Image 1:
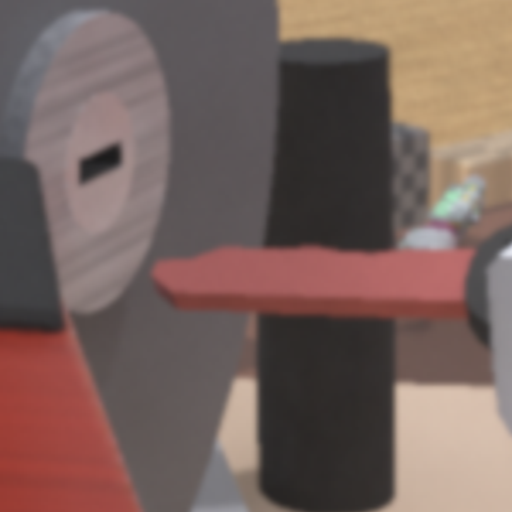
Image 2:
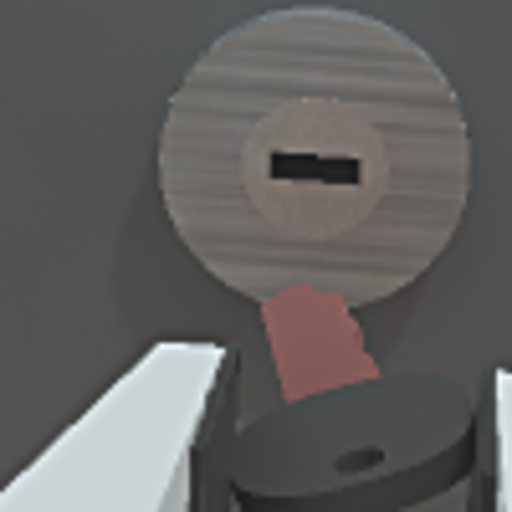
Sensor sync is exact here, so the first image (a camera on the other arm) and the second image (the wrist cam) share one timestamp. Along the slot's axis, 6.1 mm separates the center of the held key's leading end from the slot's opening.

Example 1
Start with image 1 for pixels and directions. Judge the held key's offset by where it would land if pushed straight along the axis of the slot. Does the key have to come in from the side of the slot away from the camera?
Yes
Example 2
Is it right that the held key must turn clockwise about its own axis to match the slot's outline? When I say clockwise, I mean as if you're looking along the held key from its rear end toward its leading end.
yes
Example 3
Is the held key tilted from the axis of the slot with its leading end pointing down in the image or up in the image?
down
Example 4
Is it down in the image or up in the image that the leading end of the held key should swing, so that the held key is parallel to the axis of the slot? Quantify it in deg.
up, 7°
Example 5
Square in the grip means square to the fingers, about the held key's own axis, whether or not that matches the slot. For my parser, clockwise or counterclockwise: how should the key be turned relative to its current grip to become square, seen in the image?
clockwise
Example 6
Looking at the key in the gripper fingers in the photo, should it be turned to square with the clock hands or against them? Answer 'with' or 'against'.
with
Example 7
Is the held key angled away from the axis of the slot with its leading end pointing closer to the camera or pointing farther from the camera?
closer
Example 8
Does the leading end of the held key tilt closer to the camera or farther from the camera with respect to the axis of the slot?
closer
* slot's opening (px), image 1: (100, 163)
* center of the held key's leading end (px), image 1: (157, 276)
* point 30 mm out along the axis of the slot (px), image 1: (399, 198)
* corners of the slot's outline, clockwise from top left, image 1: (78, 159), (121, 139), (122, 166), (78, 187)
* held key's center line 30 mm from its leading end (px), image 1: (476, 283)
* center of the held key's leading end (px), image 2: (301, 294)
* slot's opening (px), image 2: (315, 168)
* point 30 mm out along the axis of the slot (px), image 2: (307, 285)
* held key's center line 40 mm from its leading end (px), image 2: (354, 453)
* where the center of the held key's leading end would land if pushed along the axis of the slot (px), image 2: (303, 271)
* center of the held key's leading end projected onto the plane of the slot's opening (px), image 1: (101, 267)
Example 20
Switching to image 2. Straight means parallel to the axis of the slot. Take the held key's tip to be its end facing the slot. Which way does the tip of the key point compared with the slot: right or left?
Left
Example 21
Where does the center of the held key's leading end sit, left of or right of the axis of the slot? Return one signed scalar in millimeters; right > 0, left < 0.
0
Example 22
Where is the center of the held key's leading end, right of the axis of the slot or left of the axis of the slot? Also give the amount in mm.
0 mm
